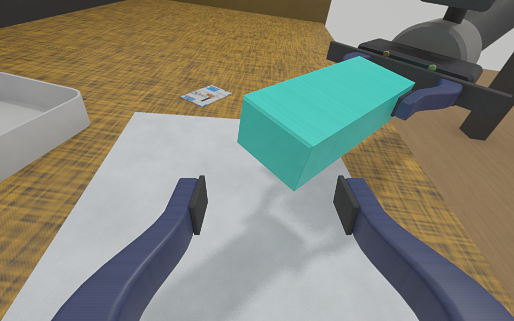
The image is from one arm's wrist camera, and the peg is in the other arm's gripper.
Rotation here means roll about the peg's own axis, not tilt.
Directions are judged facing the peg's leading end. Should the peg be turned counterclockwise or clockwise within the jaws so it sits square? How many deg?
counterclockwise, 6.8°
